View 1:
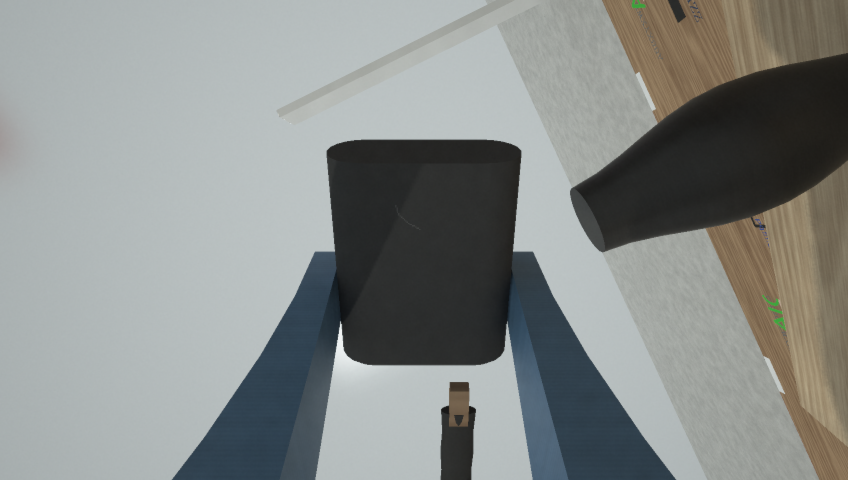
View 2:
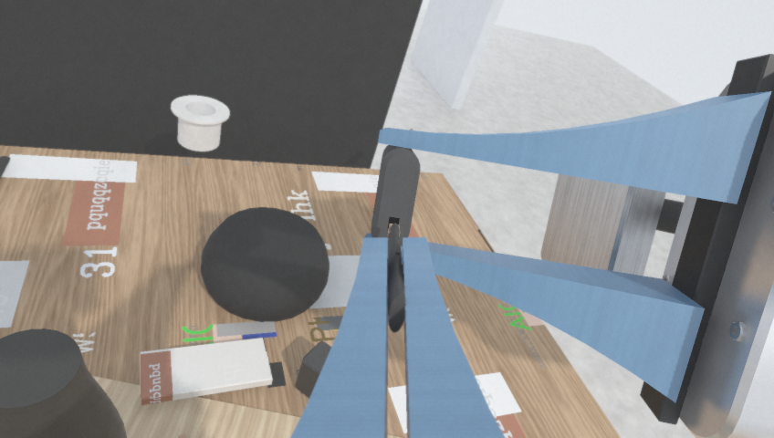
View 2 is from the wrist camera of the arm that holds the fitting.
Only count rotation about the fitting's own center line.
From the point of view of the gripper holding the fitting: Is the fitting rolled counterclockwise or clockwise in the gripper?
Clockwise

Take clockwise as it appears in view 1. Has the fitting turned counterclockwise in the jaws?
Yes

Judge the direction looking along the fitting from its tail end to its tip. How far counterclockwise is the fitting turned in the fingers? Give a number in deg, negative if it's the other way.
-10

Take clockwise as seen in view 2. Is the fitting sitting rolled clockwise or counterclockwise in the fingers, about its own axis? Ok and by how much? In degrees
Clockwise, 10°
